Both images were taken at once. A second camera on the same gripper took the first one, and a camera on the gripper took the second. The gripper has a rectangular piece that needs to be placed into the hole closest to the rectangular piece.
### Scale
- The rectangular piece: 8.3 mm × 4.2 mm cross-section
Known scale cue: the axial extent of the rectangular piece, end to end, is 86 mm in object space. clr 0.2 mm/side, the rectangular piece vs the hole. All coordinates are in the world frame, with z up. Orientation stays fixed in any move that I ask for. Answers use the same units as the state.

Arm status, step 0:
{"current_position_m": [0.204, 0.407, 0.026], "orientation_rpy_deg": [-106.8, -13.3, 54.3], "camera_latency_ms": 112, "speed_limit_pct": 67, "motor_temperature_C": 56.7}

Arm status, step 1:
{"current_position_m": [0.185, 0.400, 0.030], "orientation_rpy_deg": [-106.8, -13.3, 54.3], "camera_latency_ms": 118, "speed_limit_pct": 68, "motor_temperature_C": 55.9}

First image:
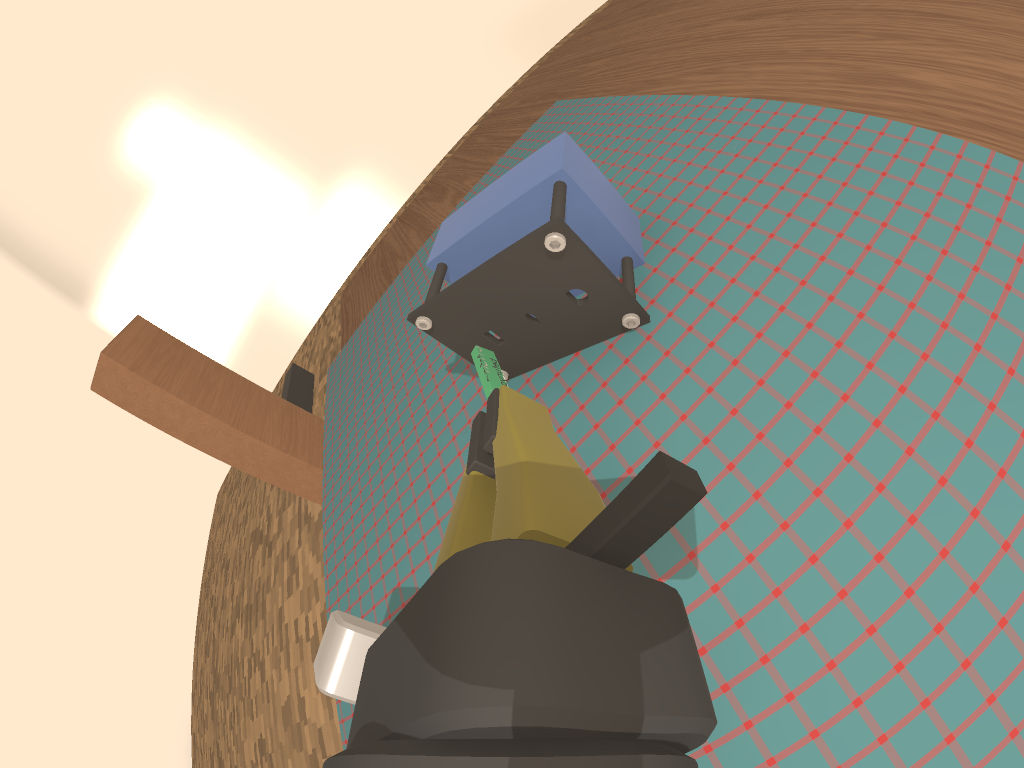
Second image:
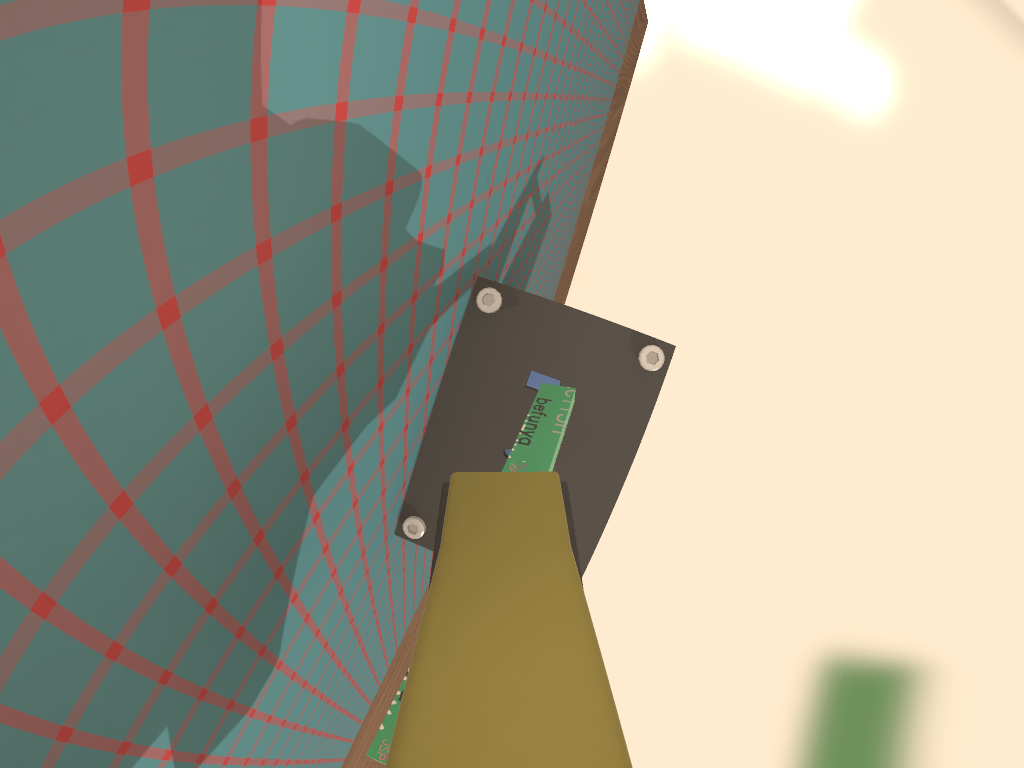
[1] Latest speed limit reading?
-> 68%
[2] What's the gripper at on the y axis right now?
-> 0.400 m
